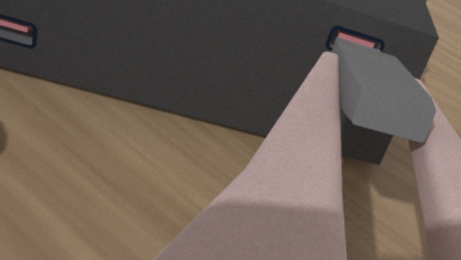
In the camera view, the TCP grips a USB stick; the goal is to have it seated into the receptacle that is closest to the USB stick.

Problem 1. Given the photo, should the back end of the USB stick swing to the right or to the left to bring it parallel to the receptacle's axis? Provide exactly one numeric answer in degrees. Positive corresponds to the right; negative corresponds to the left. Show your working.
Tip at (355, 51)
50 mm back along its center line: (393, 114)
If it were straight, that would be at (365, 175)
The difference has a component of 32.2 px to the right
At about 5.71 px/mm, that's 32.2 / 5.71 = 5.6 mm
Its back end leans asin(5.6 / 50) = 6° that way, so its tip points to the left
Final answer: -6
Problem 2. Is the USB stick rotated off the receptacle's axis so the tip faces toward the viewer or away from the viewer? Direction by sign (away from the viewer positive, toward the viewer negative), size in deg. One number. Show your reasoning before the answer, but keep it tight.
If it were straight, the USB stick would be seen about 26° from end-on
It's seen about 14° from end-on
Its back end leans 26 - 14 = 12° toward the viewer, so its tip points away from the viewer
Final answer: 12
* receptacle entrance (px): (355, 44)
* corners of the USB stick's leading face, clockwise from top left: (336, 36), (380, 50), (374, 66), (330, 53)
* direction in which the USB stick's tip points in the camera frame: [-0.16, -0.31, 0.94]
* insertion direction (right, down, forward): [-0.06, -0.53, 0.85]
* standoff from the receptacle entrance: 4.1 mm
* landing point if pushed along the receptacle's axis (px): (355, 44)
